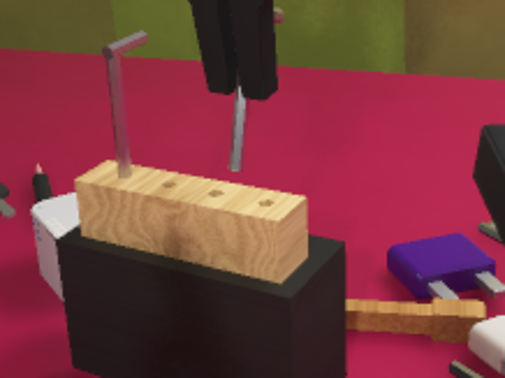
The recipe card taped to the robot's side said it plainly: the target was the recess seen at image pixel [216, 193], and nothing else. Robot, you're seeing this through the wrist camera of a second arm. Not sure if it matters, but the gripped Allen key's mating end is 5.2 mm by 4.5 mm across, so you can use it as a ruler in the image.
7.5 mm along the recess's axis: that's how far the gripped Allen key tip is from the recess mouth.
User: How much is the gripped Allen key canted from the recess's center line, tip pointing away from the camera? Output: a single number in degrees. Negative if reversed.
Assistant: -14
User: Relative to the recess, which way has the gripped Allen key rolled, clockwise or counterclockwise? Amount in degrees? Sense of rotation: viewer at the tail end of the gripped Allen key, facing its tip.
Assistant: Hard to tell from this view: somewhere between 62° clockwise and 9° counterclockwise. A closer look or another angle would help.
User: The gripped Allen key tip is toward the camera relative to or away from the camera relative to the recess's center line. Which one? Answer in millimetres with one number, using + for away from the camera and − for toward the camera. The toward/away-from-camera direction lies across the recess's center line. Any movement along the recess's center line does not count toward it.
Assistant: +1.5
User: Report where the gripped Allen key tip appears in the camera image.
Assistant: (235, 170)
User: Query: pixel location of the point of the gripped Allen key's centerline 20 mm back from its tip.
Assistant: (241, 113)
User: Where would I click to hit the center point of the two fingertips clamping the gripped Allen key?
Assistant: (242, 90)
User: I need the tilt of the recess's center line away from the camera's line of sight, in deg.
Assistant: 66°
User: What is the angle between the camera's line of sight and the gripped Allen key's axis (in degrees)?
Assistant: 81°
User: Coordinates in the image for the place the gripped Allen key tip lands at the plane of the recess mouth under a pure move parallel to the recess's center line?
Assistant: (236, 190)
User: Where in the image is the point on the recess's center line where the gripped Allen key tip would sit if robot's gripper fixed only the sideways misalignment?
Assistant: (214, 173)
